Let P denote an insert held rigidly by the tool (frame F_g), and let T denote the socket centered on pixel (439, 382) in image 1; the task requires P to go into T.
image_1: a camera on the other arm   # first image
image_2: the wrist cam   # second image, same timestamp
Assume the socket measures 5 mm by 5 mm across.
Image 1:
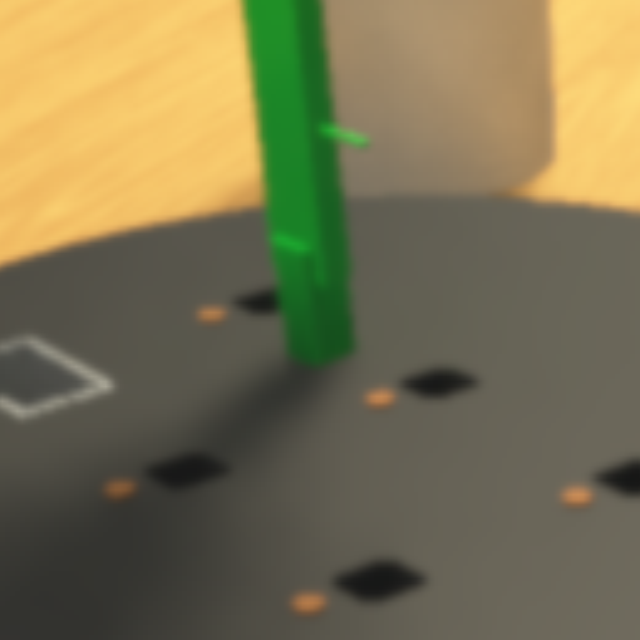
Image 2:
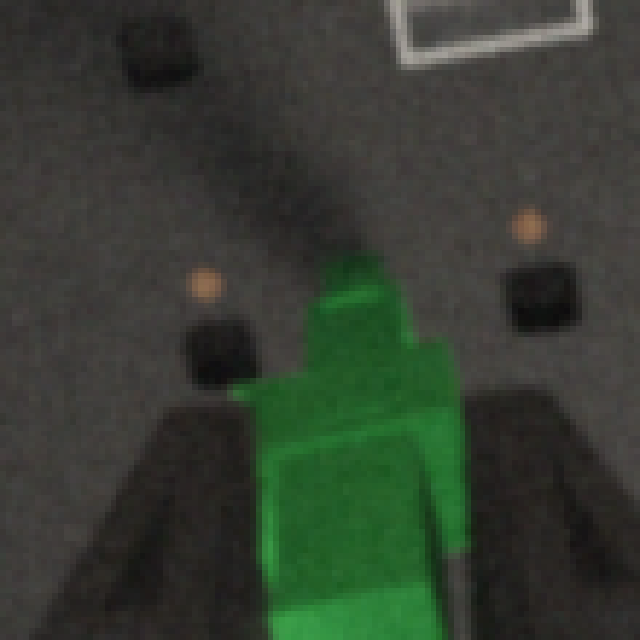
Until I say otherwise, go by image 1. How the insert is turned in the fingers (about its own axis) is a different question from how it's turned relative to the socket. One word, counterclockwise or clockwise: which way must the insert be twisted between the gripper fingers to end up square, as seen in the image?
clockwise
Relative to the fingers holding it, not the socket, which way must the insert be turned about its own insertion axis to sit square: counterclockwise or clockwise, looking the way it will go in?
Clockwise
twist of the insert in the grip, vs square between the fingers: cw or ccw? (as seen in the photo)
ccw
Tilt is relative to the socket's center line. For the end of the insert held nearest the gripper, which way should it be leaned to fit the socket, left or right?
right
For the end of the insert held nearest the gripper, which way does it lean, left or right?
left
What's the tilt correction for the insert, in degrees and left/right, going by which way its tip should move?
2° left
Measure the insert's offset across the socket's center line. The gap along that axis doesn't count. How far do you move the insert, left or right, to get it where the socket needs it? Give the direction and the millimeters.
9 mm right
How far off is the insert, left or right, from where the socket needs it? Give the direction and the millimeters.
9 mm left
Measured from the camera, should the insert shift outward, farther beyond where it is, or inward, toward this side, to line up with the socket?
Inward
